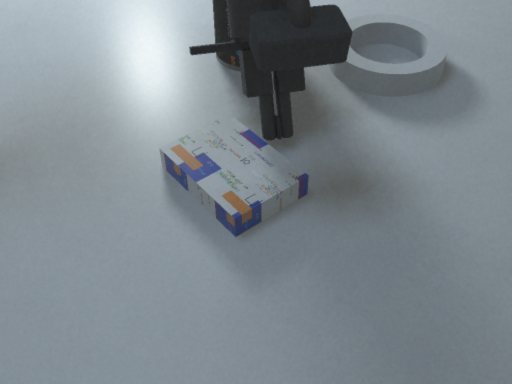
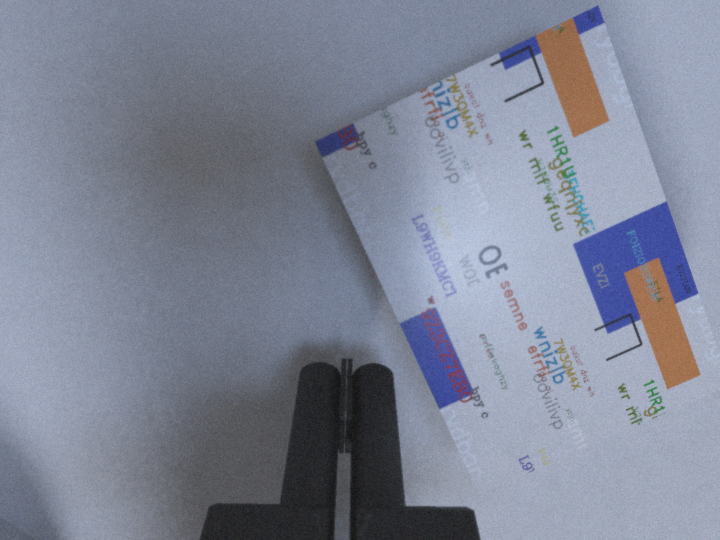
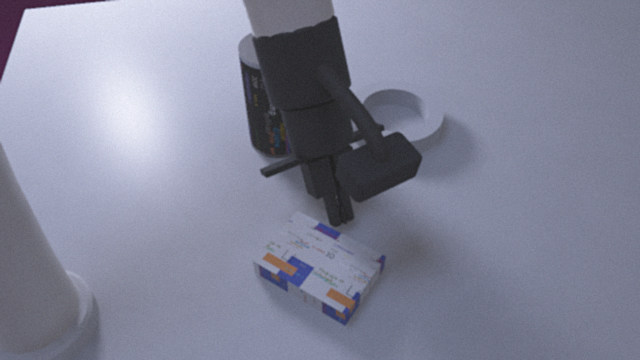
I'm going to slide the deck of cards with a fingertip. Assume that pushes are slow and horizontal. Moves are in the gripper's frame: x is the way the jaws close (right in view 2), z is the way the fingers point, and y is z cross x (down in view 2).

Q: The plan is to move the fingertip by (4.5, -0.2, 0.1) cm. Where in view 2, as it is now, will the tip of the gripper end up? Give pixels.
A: (509, 372)

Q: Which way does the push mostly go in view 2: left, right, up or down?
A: right

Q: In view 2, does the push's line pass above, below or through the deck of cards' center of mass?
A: Below it

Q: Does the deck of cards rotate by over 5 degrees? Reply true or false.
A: true

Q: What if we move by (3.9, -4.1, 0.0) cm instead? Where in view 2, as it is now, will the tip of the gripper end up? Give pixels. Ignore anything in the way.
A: (533, 253)
